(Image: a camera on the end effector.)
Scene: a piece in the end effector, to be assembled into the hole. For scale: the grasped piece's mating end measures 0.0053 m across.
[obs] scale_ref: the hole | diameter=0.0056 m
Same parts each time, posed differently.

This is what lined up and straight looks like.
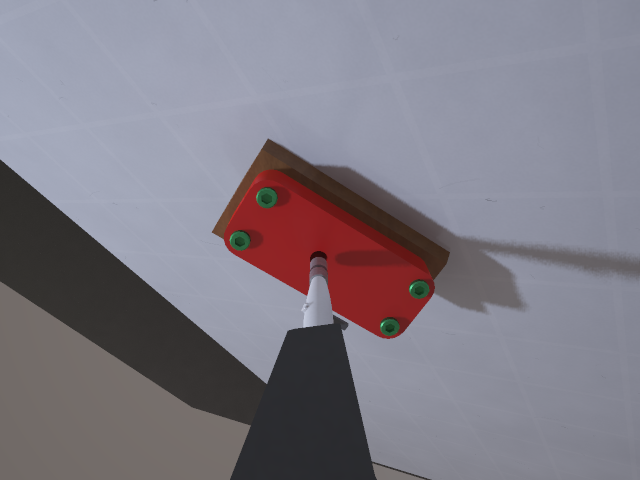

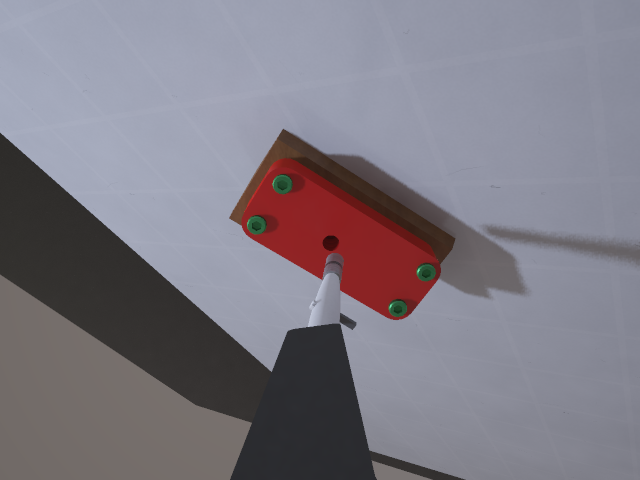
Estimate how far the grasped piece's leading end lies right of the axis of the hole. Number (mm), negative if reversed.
1.2
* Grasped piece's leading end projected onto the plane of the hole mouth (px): [334, 242]
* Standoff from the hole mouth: 13.5 mm

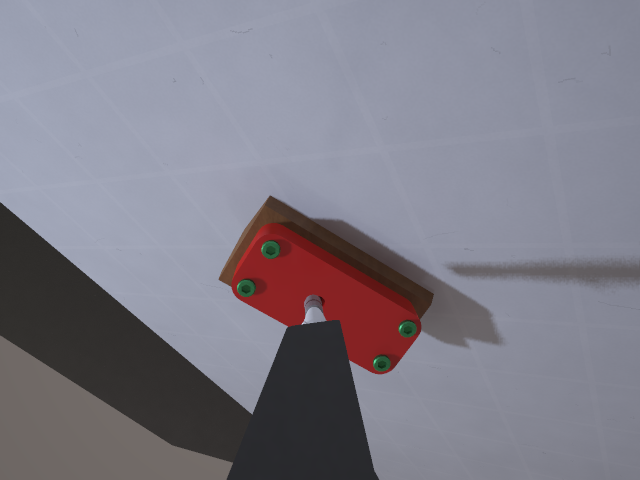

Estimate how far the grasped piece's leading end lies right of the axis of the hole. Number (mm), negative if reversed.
-1.4
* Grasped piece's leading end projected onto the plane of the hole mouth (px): [311, 282]
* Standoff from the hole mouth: 15.9 mm

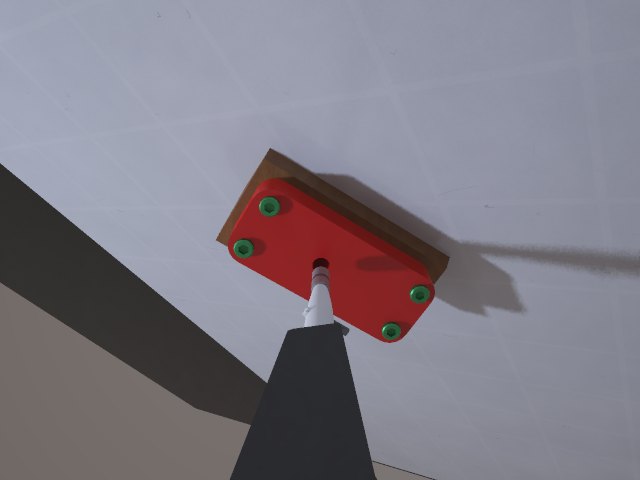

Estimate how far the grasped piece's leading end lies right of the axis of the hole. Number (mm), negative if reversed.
0.0
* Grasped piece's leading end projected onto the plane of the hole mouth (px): [320, 265]
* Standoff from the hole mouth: 5.6 mm

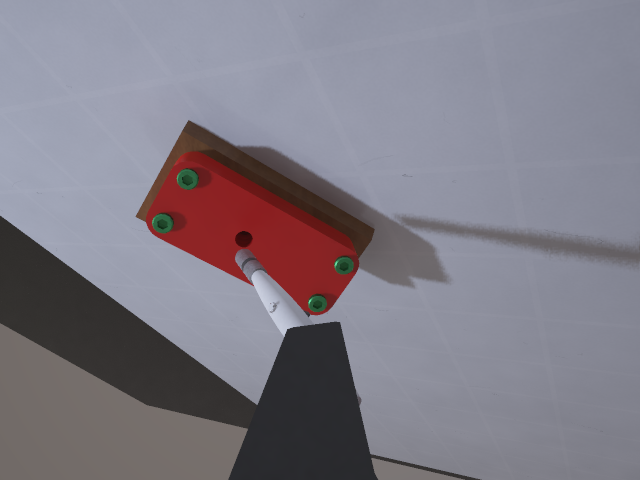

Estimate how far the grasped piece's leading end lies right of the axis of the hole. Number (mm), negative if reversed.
0.0
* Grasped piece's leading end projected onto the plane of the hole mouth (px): [243, 239]
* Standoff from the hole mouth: 12.3 mm

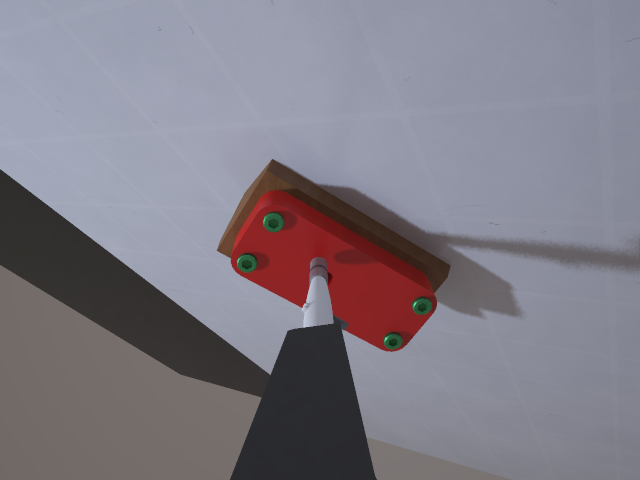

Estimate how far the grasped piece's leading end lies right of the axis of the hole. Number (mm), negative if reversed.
-1.4
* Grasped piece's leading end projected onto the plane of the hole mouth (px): [318, 258]
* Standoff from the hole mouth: 3.0 mm

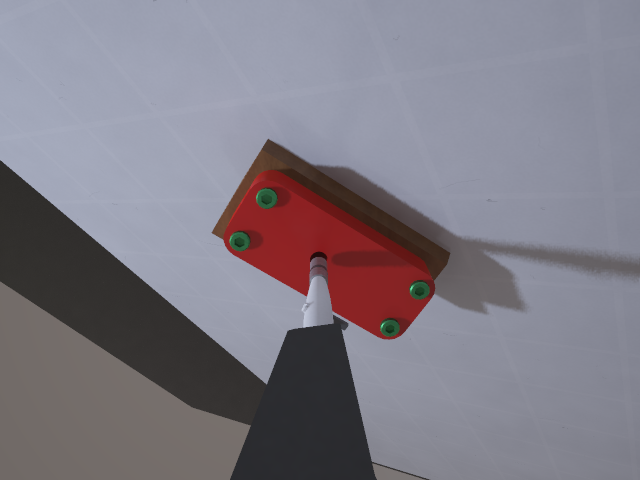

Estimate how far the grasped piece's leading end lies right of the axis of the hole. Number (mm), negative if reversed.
0.0
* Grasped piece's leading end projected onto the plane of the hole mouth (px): [318, 259]
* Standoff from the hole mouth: 2.6 mm
